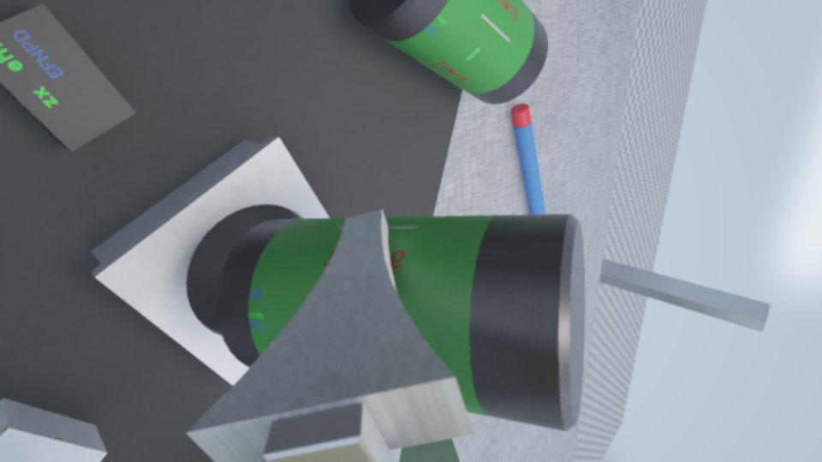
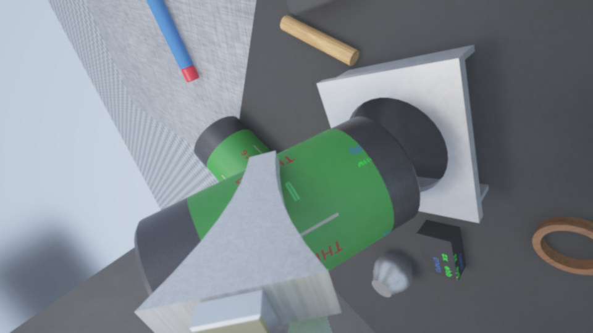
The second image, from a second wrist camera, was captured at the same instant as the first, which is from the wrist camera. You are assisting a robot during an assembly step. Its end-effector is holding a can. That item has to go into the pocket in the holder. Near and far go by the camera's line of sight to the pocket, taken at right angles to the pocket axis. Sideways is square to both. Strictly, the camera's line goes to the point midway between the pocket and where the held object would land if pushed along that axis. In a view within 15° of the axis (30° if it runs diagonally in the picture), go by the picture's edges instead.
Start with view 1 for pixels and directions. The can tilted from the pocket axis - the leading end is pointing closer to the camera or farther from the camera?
Closer
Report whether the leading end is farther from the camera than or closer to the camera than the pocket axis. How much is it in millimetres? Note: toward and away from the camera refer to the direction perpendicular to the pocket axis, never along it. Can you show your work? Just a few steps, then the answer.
View 1: leading end at x=277, y=293, pocket at x=261, y=272
View 2: leading end at x=379, y=168, pocket at x=391, y=148
Let g be the gap along the axis, d the offset away from view 1's camera, and s the offset downward in view 1
s ≈ 3.6 mm
In view 1 it looks 9.5 mm out along the axis: 0.56 g + 0.83 d - 0.01 s = 9.5
In view 2 it looks 11.3 mm out along the axis: 0.67 g - 0.33 d - 0.66 s = 11.3
Solving: g = 19.6 mm, d = -1.7 mm
=> Closer, 1.7 mm
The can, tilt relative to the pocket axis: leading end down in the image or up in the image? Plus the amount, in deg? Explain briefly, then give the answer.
Leading end at x=277, y=293
50 mm back along its center line: x=385, y=302
If it were straight, that would be at x=356, y=344
The difference has a component of 51.7 px up in the image
At about 3.06 px/mm, that's 51.7 / 3.06 = 16.9 mm
Its back end leans asin(16.9 / 50) = 20° that way, so its leading end points down in the image
=> Down, 20°
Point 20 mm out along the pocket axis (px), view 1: x=285, y=287
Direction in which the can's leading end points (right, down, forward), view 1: [-0.90, 0.00, 0.44]
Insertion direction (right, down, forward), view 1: [-0.73, -0.24, 0.64]
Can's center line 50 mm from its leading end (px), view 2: x=296, y=213
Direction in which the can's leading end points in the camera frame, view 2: [0.87, -0.44, 0.25]
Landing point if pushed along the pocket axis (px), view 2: x=398, y=149
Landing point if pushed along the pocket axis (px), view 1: x=253, y=278
